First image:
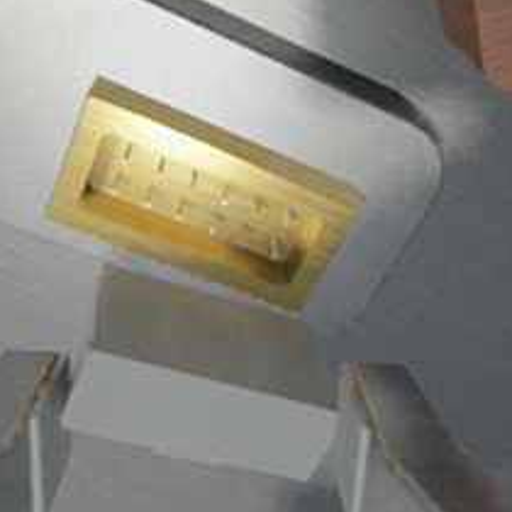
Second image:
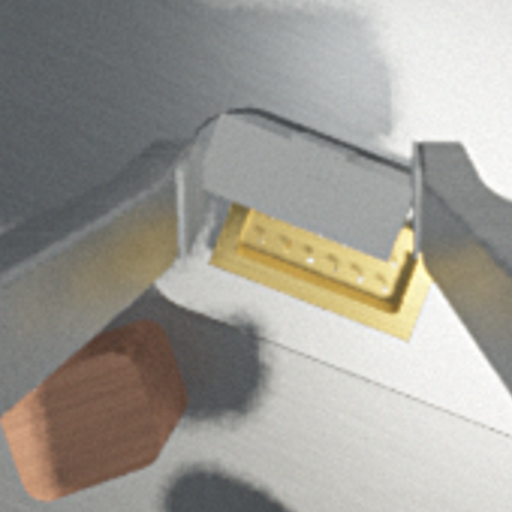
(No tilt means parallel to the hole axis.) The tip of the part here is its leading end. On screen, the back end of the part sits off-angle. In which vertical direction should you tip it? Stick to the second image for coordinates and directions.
Down
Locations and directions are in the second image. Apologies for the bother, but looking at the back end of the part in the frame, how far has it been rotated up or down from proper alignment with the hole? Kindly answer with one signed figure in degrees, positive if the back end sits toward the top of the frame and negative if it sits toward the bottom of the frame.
+3°
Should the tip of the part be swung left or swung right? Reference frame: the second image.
It should be swung left.
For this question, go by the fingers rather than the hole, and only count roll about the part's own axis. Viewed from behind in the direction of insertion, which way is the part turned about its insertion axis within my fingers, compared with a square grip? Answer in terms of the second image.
Clockwise
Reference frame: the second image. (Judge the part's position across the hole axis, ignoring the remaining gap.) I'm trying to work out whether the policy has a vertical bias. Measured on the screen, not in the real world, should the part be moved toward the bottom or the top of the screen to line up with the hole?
Bottom
